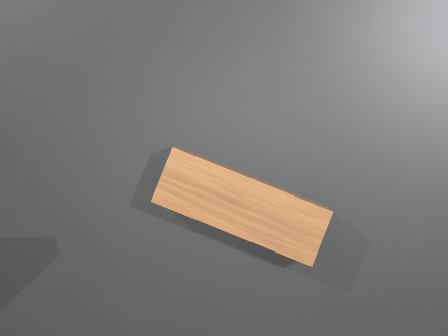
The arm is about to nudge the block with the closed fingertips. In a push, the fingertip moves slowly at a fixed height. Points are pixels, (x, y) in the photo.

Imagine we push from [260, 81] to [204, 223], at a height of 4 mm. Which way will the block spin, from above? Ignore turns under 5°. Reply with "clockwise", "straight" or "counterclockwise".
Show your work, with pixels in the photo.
In the photo, it goes mostly down.
The center of mass is at [240, 203].
The push's line passes left of the center of mass.
Pushing down, left of the center of mass, turns it counterclockwise.
Answer: counterclockwise
